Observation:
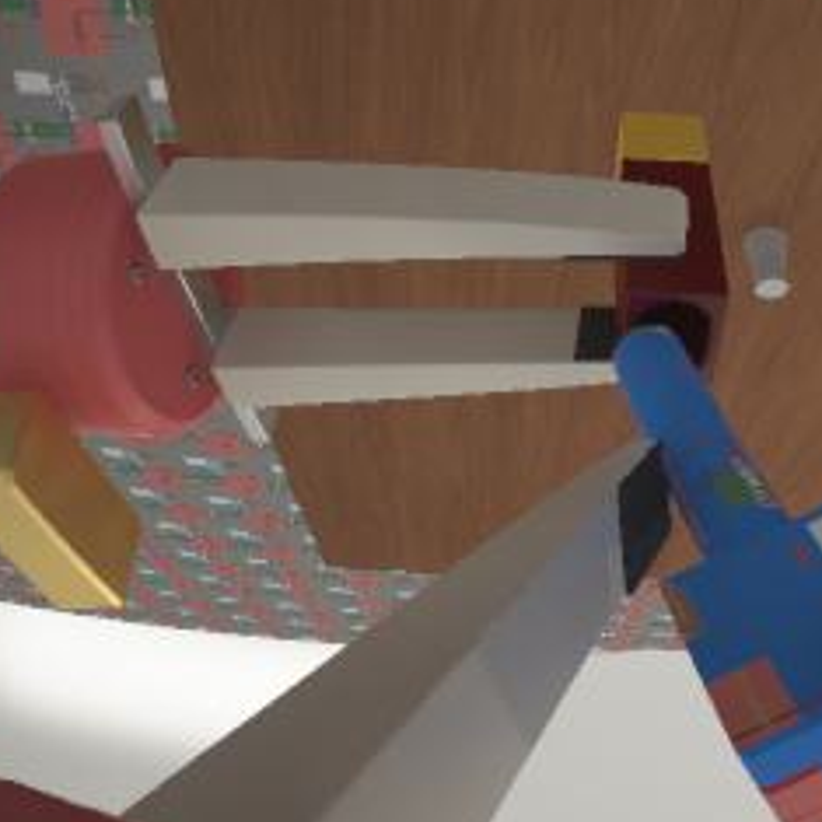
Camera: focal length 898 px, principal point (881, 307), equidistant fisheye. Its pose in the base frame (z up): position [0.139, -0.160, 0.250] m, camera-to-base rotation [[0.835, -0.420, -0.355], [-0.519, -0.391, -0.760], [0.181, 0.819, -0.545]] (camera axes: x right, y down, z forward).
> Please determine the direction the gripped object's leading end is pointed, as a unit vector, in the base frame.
[-0.48, -0.18, -0.86]
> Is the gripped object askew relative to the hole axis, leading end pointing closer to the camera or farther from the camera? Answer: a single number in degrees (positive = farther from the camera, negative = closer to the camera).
17.6
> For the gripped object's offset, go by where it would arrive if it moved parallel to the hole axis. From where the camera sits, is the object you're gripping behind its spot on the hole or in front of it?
Behind
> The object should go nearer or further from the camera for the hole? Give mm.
Nearer, 3.1 mm.
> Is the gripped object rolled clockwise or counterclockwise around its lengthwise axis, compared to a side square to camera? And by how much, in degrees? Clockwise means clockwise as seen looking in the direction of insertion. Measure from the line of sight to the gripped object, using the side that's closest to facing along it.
Clockwise, 5.7 degrees
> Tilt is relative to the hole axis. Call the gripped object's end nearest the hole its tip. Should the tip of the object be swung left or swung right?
It should be swung right.
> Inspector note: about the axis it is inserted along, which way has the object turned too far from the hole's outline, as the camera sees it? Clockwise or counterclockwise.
counterclockwise
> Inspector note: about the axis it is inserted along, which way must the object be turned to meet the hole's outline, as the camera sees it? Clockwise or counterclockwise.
clockwise
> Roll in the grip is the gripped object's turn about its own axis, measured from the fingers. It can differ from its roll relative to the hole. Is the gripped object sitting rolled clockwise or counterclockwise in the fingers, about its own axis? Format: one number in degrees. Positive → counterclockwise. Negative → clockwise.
10.9
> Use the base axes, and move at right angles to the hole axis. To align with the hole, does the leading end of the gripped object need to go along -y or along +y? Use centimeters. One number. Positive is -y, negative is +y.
0.08
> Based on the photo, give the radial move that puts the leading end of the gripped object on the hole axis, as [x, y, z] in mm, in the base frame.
[5.6, -0.8, -0.7]
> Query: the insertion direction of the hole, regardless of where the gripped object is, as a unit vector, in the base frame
[-0.14, -0.12, -0.98]
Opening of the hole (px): (671, 342)
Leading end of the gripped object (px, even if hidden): (651, 366)
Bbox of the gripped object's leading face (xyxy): [617, 327, 683, 403]
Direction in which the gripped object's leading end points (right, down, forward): [-0.46, -0.43, 0.78]
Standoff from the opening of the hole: 0.34 cm
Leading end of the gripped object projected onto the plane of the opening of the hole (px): (650, 354)
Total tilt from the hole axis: 21.6 degrees
